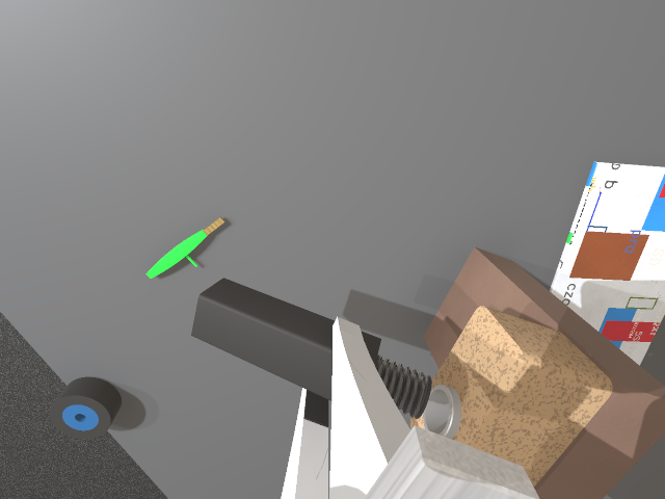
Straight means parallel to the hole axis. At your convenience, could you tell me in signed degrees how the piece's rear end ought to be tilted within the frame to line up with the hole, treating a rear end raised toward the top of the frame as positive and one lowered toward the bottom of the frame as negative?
-8°
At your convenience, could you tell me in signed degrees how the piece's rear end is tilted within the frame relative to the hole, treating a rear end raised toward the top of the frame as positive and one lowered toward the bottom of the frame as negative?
+8°
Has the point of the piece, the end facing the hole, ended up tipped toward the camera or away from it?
Toward the camera
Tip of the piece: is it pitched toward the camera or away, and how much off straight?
Toward, 19°
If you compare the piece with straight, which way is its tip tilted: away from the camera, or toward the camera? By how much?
Toward the camera, 19 degrees
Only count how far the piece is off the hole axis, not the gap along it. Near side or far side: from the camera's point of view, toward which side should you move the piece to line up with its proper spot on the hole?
Far side
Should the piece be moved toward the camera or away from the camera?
away from the camera
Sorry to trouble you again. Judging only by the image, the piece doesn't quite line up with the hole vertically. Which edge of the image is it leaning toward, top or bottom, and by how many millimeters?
Top, 3 mm
